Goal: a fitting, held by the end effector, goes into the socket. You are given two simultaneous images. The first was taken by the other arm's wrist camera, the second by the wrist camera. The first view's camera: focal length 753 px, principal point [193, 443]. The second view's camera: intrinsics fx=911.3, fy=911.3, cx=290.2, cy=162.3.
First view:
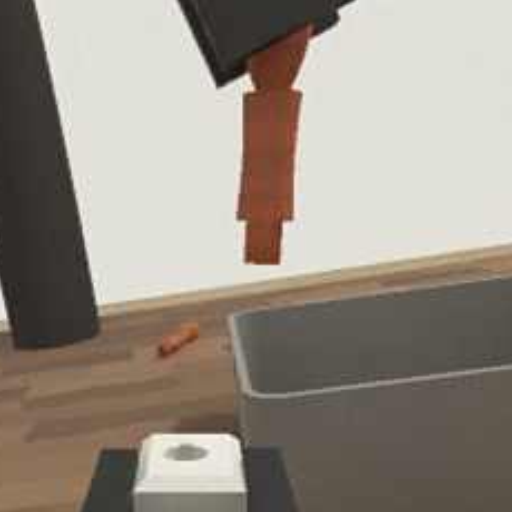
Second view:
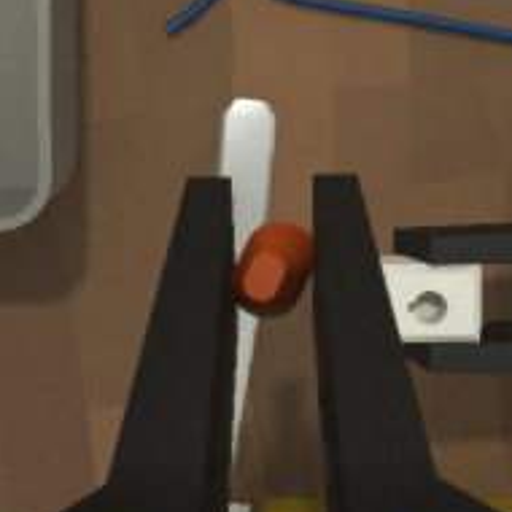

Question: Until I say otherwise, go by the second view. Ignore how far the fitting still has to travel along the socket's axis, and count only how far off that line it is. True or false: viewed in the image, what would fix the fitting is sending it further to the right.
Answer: True
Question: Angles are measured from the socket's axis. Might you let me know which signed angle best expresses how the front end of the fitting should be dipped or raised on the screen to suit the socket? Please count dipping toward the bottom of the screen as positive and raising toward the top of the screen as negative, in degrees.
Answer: -3°
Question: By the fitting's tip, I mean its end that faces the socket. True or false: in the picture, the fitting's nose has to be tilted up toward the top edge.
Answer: True
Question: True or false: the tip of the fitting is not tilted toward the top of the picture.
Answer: True
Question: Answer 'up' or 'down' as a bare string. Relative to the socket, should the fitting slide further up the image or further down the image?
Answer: down
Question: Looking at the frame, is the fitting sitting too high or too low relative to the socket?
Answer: Too high
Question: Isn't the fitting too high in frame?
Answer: Yes
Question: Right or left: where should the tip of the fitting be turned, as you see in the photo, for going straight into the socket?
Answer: left
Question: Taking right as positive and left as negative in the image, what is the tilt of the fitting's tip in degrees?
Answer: 9°
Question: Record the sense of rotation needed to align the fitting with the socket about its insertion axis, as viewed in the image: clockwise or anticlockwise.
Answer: anticlockwise
